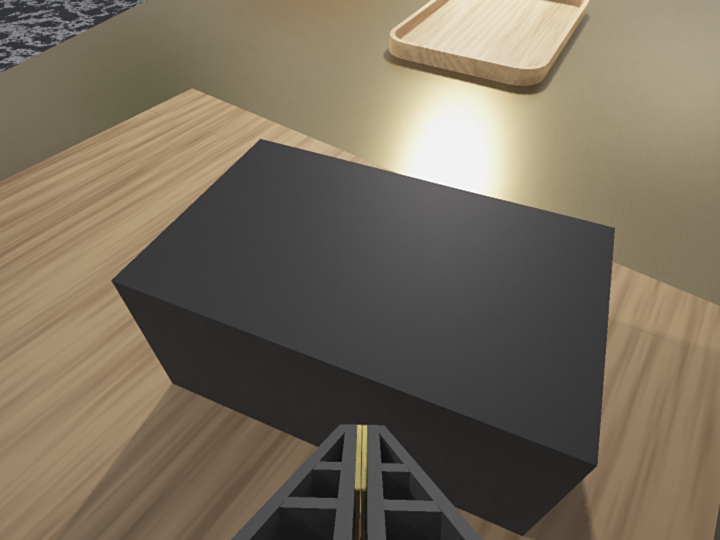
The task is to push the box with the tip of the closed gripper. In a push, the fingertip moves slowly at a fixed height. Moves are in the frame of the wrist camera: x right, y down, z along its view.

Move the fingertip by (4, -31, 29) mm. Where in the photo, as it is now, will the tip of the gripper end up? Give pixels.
(372, 319)

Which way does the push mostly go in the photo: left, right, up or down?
up

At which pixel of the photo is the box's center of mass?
(374, 312)

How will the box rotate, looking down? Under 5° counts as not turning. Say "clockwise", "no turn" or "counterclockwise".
no turn

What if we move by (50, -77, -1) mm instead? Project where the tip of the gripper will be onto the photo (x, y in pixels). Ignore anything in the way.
(550, 159)

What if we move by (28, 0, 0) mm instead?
(467, 448)
